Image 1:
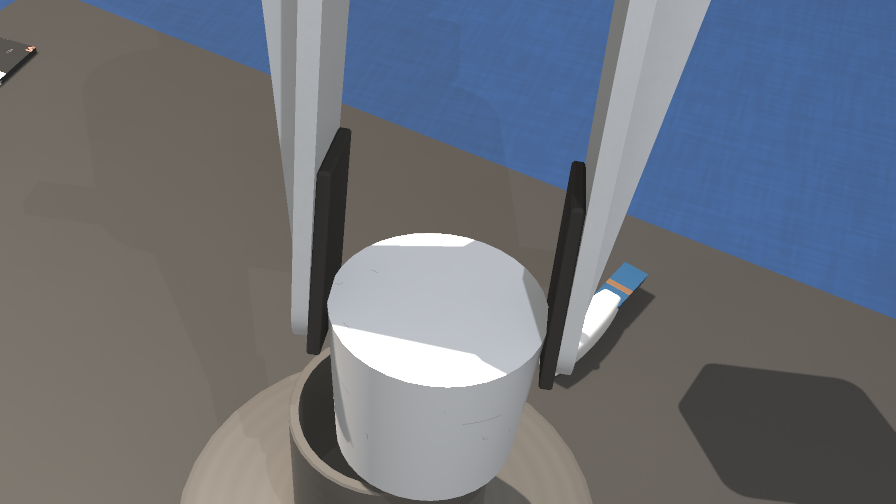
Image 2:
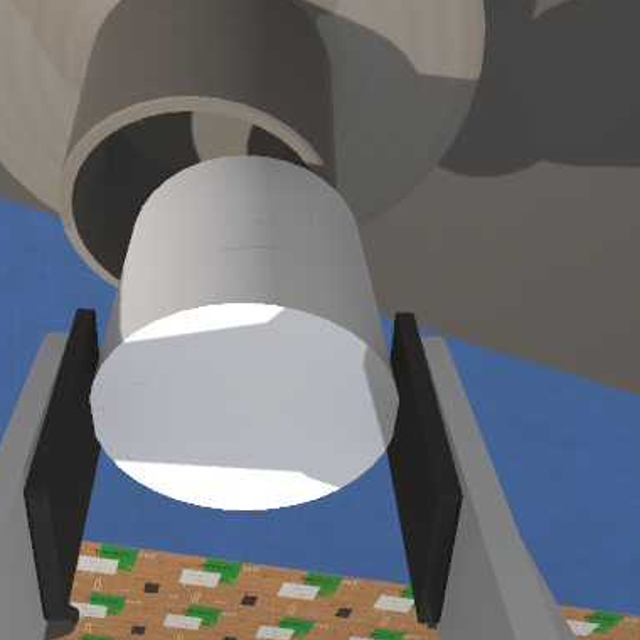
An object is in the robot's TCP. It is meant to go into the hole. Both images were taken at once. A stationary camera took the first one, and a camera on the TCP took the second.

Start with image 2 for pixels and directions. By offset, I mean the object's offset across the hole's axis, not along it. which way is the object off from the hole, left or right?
right

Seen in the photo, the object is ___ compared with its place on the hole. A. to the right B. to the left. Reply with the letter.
A

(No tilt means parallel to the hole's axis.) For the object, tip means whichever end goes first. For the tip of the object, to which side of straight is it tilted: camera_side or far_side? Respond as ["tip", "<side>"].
["tip", "far_side"]

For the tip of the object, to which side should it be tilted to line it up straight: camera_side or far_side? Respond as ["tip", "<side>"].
["tip", "camera_side"]

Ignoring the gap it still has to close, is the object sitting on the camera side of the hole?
No

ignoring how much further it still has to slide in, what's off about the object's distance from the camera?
it's too far
